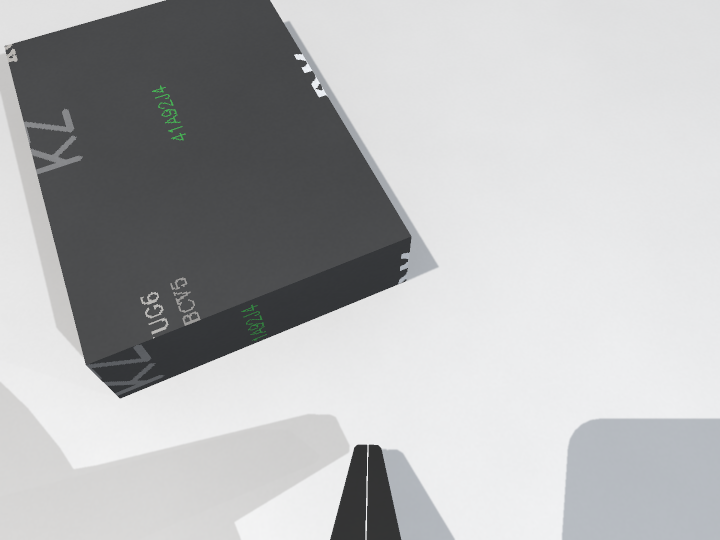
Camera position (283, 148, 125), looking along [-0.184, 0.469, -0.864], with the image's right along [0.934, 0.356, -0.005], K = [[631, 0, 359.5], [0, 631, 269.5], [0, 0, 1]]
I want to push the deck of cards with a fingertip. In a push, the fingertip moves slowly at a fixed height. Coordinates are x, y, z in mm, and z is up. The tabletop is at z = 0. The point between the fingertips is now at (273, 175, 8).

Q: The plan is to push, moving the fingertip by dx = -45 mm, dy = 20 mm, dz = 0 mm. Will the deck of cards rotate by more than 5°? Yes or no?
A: Yes

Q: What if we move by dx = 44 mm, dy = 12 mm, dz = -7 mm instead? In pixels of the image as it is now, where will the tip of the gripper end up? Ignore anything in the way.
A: (607, 488)

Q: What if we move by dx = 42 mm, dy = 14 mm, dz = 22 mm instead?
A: (659, 435)
